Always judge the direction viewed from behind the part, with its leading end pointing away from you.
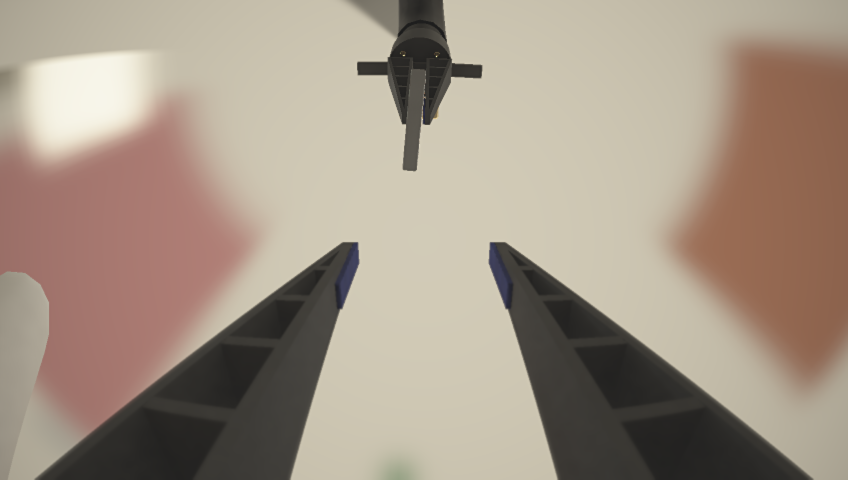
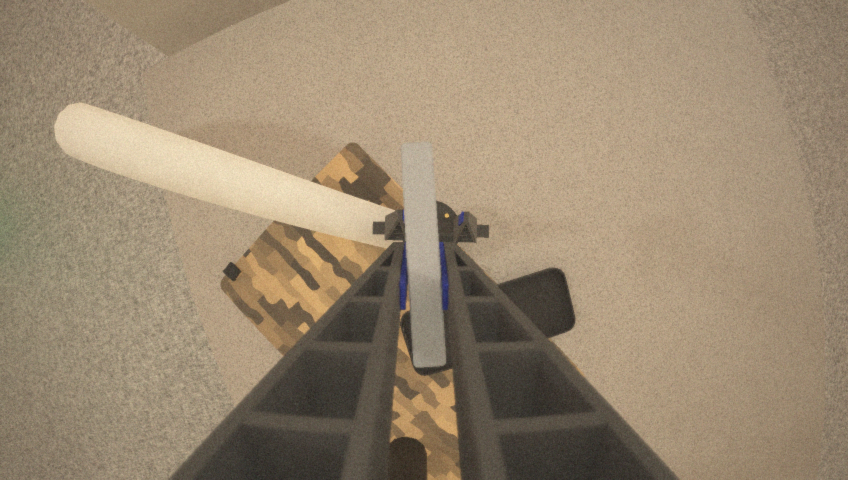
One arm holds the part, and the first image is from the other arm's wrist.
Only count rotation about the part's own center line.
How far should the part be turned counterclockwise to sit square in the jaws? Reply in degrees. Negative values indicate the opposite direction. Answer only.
-4
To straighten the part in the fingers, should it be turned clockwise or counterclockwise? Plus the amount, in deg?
4 degrees clockwise
